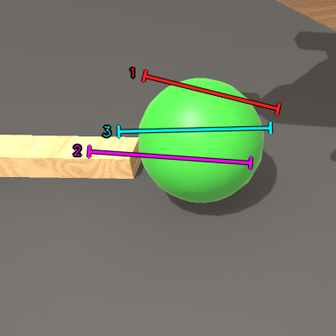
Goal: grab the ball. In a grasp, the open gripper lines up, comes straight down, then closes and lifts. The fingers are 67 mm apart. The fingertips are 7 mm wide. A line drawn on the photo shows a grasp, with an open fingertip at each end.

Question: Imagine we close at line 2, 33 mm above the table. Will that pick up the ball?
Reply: No.
